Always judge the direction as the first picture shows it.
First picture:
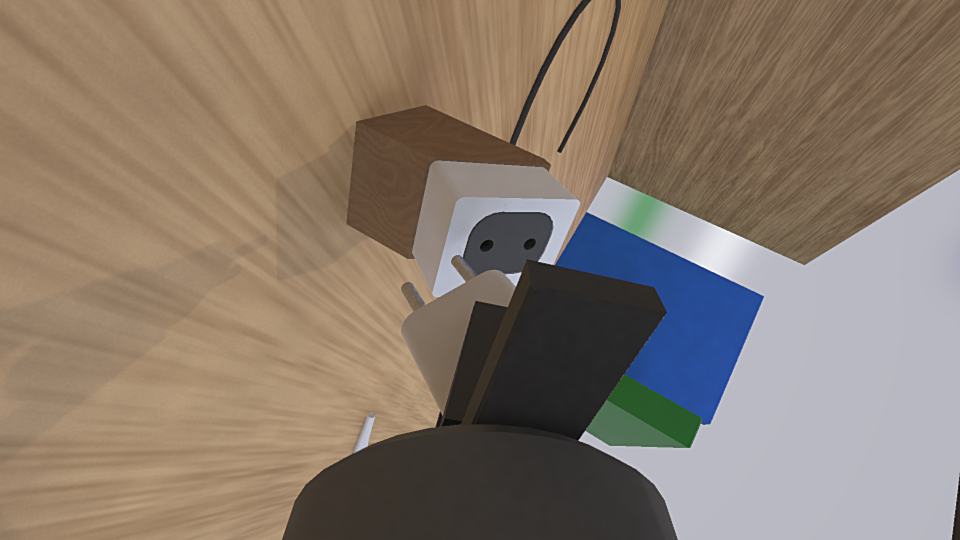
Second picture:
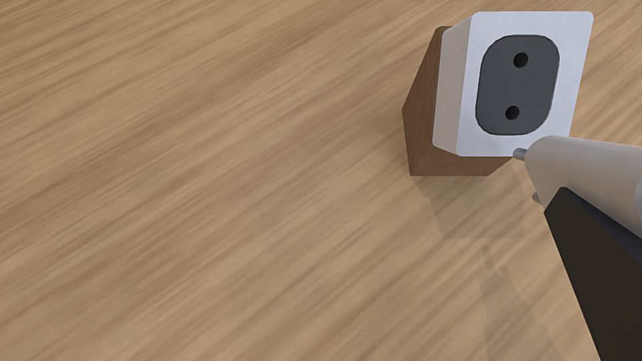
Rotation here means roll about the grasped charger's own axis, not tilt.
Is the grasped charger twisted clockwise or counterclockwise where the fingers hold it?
counterclockwise
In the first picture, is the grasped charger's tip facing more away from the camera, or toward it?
away
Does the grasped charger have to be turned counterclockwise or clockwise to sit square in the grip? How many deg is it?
clockwise, 29°
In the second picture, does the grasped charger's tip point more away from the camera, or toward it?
away
